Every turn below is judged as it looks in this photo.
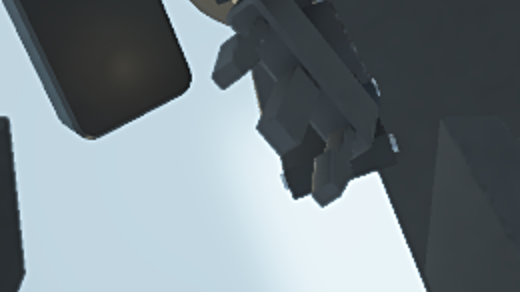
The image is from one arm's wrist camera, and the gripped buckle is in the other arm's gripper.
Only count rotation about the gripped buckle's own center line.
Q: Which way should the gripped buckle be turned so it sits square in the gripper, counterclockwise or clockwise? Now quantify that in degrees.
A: Clockwise, 19°

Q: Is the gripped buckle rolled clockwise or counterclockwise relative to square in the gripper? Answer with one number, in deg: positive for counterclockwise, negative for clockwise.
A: 19
